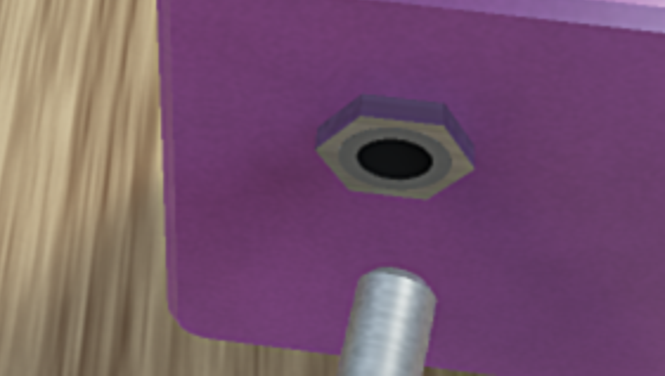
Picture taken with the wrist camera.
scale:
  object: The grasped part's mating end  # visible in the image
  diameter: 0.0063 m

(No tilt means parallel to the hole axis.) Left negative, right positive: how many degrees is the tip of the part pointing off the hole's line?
9.1°

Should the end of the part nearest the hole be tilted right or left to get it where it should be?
left

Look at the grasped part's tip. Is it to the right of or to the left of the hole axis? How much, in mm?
Right, 0.9 mm

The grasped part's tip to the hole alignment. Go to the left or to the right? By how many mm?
Left, 0.9 mm

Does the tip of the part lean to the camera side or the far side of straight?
It leans to the camera side, by 4.6°.

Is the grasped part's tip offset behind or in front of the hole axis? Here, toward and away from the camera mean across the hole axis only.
In front

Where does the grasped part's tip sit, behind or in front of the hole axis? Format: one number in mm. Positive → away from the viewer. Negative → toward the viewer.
-3.2
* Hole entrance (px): (394, 159)
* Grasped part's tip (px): (399, 280)
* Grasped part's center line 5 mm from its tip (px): (386, 341)
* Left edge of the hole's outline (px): (356, 156)
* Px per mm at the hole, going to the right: 11.3

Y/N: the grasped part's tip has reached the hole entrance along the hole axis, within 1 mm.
No
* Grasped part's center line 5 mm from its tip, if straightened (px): (396, 341)
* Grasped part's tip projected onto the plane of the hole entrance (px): (405, 140)
